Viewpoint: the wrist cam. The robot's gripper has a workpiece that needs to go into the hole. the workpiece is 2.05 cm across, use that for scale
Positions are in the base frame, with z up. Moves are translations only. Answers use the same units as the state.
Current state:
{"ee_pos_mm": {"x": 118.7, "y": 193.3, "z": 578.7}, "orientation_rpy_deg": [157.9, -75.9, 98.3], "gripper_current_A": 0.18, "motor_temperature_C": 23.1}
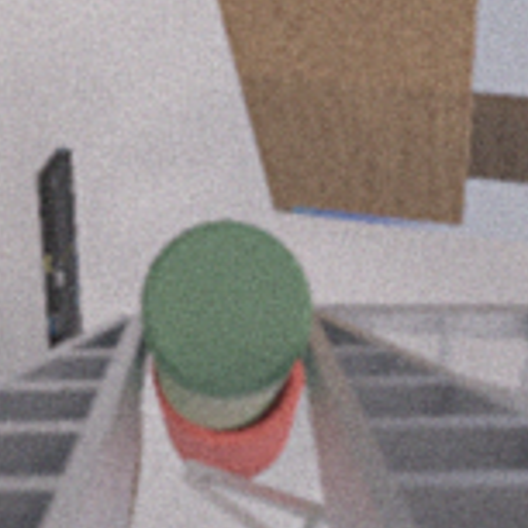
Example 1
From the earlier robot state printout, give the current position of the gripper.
{"x": 118.7, "y": 193.3, "z": 578.7}
